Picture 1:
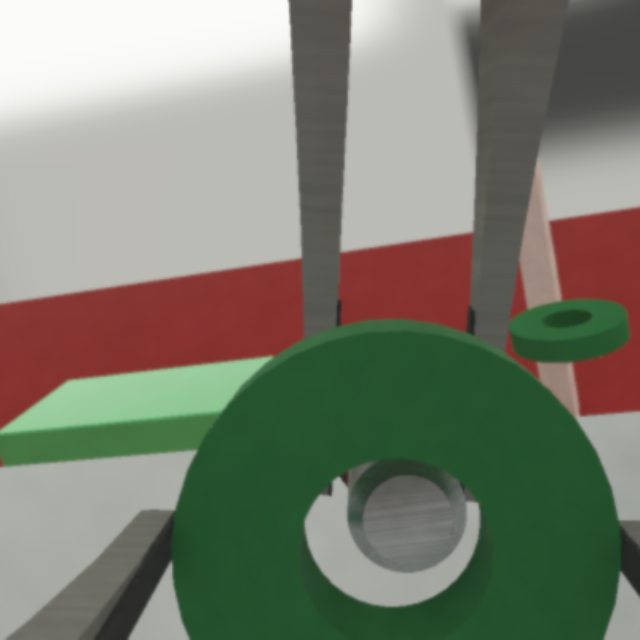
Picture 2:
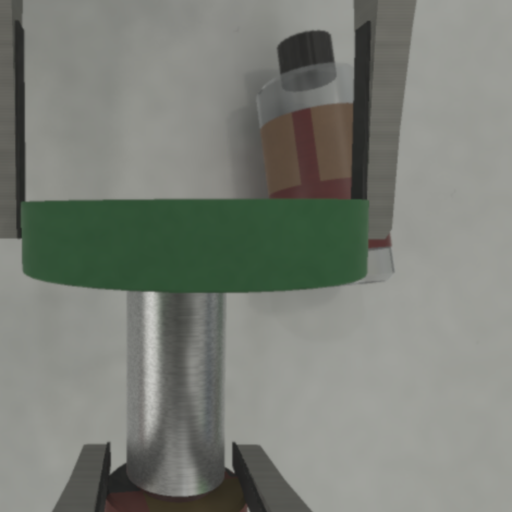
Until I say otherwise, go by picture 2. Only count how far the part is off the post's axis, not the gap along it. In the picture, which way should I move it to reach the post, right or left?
left
